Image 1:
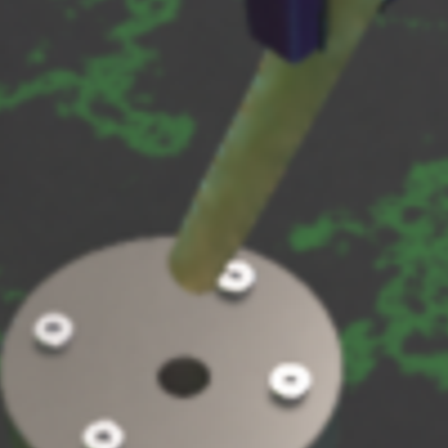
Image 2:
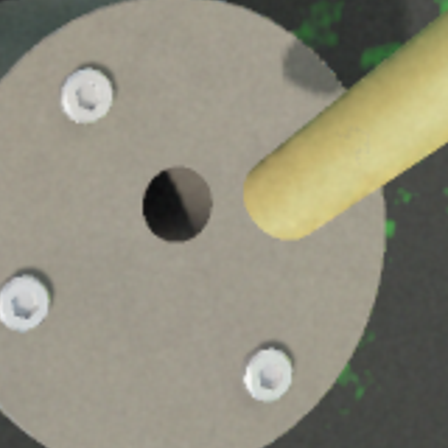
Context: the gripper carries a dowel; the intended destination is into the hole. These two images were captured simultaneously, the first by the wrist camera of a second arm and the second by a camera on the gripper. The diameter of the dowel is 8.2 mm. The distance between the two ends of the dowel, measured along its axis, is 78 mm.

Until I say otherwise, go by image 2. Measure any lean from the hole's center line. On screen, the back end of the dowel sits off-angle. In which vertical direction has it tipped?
Up
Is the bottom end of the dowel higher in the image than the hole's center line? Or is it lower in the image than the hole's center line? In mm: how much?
3.6 mm higher
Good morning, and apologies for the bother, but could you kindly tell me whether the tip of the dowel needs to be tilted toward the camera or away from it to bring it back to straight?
Toward
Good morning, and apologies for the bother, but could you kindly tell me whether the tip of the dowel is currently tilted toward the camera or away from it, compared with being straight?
Away
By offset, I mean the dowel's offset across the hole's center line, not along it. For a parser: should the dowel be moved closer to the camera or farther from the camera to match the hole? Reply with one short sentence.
It should be moved farther from the camera.
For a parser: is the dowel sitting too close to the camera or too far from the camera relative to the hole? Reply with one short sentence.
It is too close to the camera.
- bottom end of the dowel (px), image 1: (195, 266)
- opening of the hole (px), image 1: (183, 377)
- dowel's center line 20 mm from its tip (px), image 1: (235, 190)
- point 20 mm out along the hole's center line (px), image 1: (178, 274)
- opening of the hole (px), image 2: (177, 204)
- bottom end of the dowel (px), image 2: (282, 198)
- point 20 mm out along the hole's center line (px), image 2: (264, 231)
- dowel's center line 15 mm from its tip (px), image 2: (355, 145)
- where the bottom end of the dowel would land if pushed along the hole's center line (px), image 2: (176, 171)
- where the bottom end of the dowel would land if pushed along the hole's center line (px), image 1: (200, 390)
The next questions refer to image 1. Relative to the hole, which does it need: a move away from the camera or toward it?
away
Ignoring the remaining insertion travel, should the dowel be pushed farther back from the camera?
Yes.
